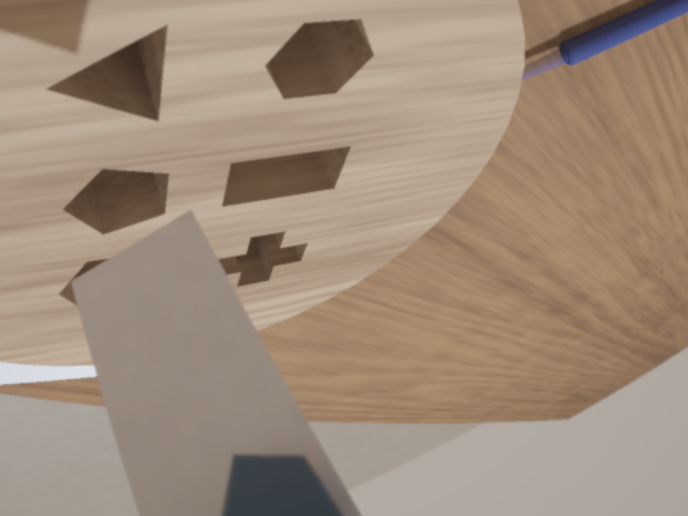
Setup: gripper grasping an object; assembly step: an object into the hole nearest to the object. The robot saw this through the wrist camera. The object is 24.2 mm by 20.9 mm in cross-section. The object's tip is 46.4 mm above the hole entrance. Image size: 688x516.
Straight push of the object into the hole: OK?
Not yet. Tilt the object's tail end 5° to the left and 20° away from the viewer, pivoting on its leading end. Twist it 3° anticlockwise, as seen from its tail end. Move the object 4 mm to the right. Then push it straight in.
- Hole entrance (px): [124, 80]
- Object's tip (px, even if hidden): [148, 267]
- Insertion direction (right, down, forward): [-0.30, -0.75, 0.60]
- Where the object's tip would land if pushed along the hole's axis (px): [104, 82]
